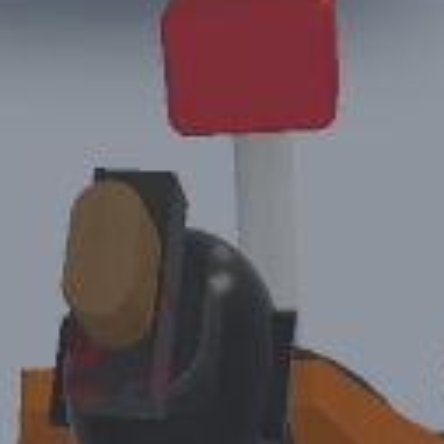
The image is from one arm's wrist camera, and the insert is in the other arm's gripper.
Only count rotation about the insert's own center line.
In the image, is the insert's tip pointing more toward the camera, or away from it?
toward
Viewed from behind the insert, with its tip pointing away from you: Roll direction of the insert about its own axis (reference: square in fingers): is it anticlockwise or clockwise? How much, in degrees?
anticlockwise, 6°
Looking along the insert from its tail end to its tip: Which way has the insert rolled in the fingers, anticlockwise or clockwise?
anticlockwise
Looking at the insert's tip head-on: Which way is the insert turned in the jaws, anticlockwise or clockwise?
clockwise
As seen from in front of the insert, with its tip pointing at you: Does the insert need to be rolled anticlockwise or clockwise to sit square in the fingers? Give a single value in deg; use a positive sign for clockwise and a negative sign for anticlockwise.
-6
